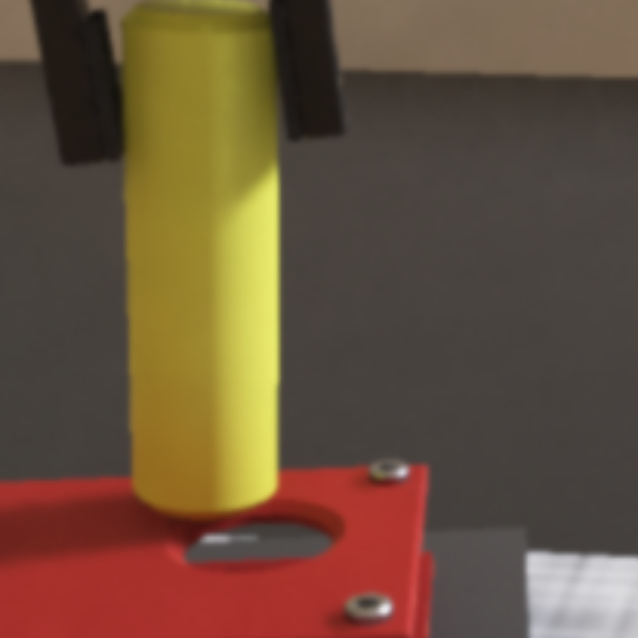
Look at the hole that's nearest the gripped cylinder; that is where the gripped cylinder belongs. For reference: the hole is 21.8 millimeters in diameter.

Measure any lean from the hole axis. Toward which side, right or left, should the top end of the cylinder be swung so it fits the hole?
left
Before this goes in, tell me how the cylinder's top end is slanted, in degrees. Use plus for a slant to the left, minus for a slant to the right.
-5°
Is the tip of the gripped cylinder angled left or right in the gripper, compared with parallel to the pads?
Left
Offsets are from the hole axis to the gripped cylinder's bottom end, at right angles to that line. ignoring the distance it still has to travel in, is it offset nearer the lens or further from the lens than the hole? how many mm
further from the lens, 11.3 mm
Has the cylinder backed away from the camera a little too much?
Yes
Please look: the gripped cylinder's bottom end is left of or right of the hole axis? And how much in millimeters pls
Left, 6.7 mm
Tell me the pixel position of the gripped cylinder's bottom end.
(205, 496)
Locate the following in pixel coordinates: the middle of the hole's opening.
(256, 534)
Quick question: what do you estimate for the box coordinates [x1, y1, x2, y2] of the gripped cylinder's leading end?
[147, 475, 262, 519]
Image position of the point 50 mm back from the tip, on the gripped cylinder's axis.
(201, 164)
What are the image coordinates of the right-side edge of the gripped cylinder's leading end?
(262, 495)
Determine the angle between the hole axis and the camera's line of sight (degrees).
66 degrees
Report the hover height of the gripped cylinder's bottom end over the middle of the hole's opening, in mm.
2.0 mm
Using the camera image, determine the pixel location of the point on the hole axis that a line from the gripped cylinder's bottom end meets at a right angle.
(255, 521)
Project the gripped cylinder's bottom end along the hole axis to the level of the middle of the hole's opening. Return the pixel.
(206, 509)
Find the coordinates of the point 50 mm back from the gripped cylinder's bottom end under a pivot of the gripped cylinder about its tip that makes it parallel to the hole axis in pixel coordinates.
(167, 165)
